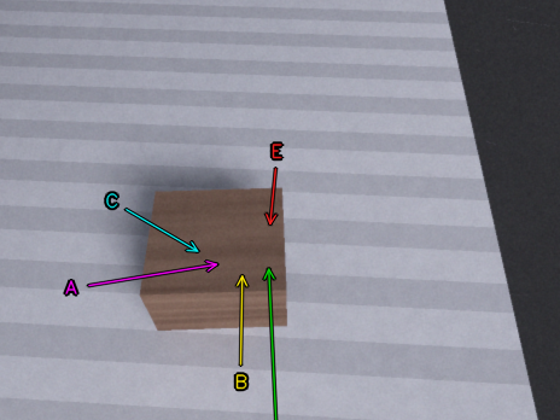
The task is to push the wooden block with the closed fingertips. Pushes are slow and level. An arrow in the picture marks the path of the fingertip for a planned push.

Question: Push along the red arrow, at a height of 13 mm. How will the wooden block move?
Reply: It slides, and turns clockwise by about 25° (seen from above).
